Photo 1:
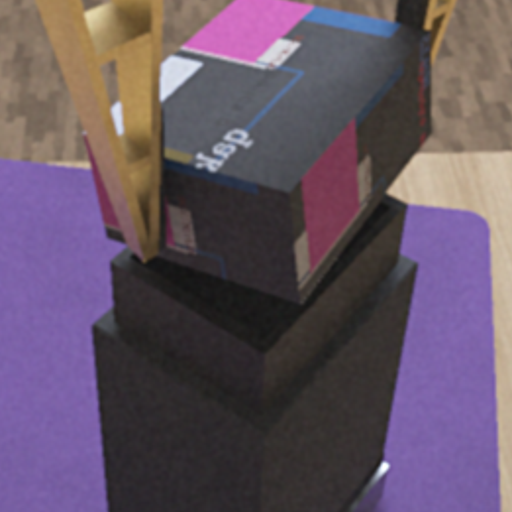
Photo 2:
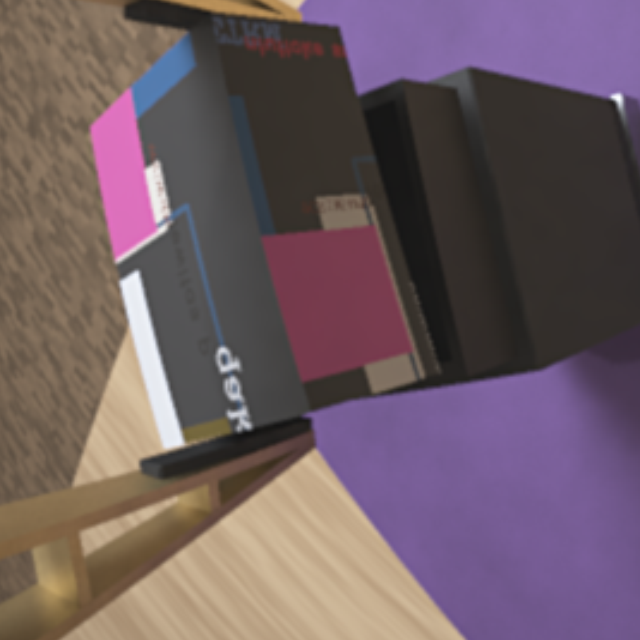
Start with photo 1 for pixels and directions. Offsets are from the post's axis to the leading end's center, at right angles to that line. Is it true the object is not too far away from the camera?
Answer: No

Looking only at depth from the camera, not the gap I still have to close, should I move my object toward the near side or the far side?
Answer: Toward the near side.

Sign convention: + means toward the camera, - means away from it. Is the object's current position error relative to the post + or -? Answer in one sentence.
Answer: The error is -.

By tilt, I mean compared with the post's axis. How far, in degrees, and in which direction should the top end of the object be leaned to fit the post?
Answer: 8° to the right

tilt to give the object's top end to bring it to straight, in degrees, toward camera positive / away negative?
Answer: +5°

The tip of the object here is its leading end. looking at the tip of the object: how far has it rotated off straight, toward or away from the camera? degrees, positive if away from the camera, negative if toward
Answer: -5°

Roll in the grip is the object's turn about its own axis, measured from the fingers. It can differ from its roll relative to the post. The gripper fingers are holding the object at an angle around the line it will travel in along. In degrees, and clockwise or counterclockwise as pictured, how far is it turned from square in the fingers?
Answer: 19 degrees, counterclockwise

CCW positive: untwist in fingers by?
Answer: -19°

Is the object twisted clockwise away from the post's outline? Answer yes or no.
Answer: No

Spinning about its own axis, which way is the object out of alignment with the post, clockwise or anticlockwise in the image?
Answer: It's out anticlockwise.

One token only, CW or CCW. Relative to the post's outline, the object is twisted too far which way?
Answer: CCW

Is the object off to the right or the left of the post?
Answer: It's off to the right.
